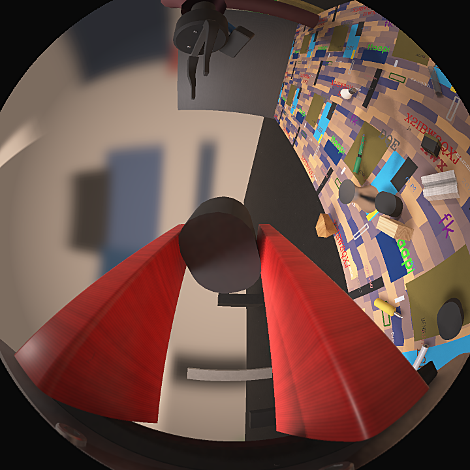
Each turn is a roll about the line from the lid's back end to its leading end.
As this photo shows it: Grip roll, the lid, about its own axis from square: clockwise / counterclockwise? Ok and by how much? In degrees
Counterclockwise, 16 deg
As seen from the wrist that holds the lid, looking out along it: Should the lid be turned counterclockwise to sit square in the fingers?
No
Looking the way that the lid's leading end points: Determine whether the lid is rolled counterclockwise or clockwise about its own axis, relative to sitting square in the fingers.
Counterclockwise
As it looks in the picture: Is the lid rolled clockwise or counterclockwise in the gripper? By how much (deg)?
Counterclockwise, 16 deg
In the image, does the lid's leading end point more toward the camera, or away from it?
Away
